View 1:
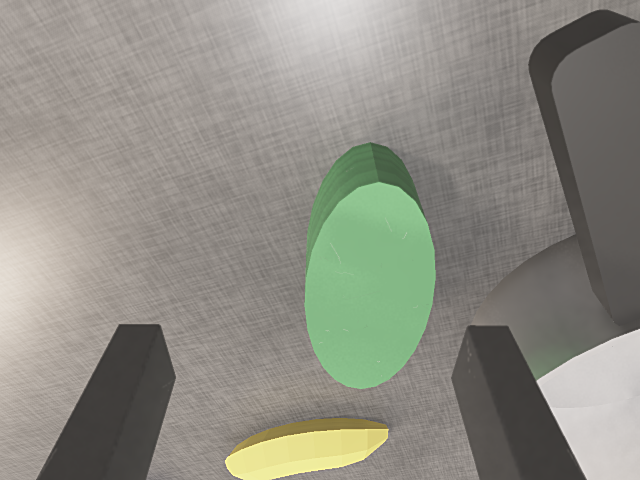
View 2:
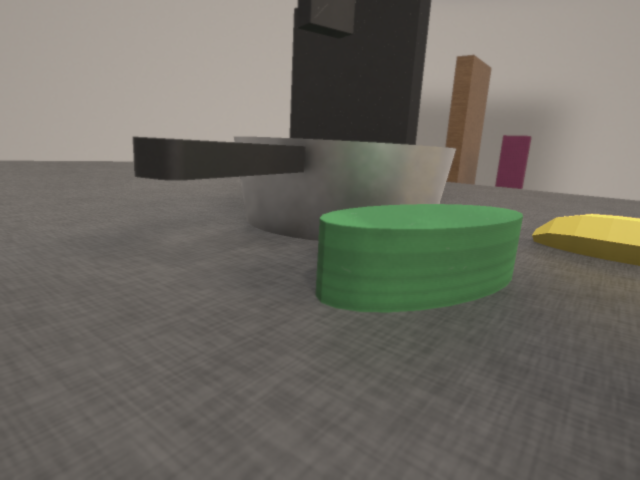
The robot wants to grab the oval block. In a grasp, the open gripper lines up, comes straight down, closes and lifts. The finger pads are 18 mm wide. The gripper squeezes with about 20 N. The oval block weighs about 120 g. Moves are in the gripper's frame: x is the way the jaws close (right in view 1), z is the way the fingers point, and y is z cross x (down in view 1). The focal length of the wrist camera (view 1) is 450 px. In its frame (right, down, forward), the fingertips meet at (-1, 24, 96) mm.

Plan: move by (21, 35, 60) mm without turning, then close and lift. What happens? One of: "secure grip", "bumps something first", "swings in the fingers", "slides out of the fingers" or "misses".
misses

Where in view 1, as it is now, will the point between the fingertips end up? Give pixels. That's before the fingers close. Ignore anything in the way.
(372, 283)

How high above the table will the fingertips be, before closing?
34 mm
